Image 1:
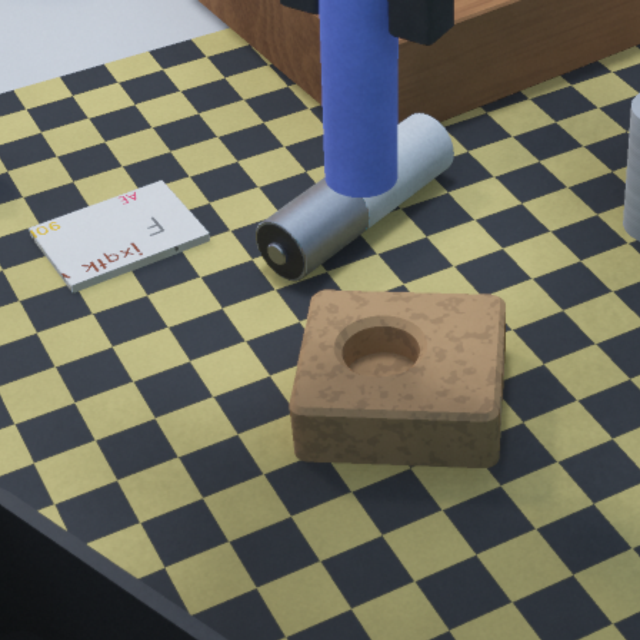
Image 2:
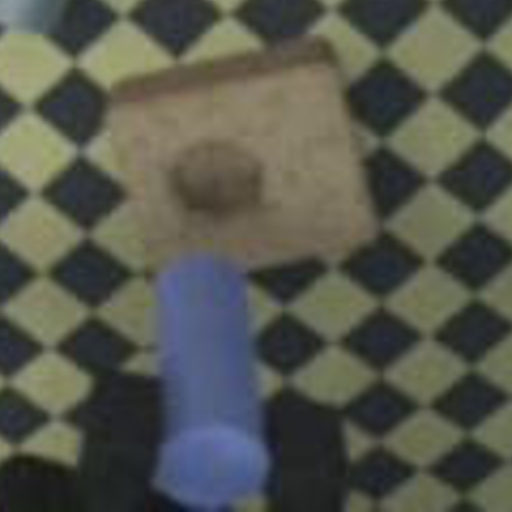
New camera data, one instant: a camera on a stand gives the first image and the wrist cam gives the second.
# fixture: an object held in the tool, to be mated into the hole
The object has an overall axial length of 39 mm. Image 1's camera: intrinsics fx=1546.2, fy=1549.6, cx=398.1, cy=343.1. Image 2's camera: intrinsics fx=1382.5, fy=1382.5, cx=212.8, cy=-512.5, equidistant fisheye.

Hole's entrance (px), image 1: x=380, y=345
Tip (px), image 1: x=361, y=176
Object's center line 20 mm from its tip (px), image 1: x=359, y=74
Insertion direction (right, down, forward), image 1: [0.04, 0.76, 0.65]
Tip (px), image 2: x=200, y=290
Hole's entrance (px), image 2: x=219, y=184
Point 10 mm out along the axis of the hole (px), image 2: x=219, y=215
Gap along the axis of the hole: 35 mm
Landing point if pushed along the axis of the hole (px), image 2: x=202, y=171
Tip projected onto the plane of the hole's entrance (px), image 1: x=371, y=334

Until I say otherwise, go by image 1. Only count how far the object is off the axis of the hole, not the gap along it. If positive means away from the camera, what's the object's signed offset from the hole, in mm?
+3 mm

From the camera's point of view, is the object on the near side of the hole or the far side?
The far side.

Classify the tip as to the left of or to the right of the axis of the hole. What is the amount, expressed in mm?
Left, 2 mm

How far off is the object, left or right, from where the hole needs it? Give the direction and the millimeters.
2 mm left

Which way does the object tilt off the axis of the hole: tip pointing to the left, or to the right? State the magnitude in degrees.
Left, 2.4 degrees

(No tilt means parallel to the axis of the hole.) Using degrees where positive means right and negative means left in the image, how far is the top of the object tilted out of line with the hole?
2.4°
